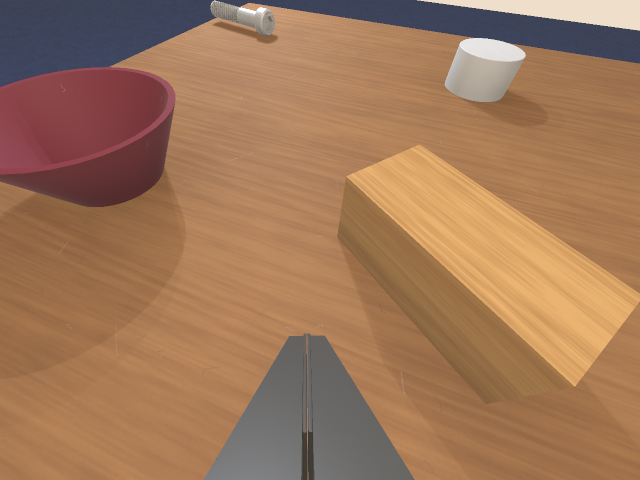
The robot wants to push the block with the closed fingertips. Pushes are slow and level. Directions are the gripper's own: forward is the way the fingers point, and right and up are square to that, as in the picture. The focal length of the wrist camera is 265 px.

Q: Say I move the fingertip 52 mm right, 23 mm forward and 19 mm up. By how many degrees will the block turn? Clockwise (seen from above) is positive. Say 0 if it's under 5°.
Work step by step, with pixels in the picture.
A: The push goes from (307, 353) to (433, 271).
In the picture, it goes mostly right.
The center of mass is at (448, 258). Projected to the push's height, it's at (445, 262).
The push's line passes through the center of mass.
Pushing right, through the center of mass, slides it with almost no turn.
Answer: 0

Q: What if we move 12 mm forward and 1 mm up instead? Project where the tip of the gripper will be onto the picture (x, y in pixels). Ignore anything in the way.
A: (306, 329)
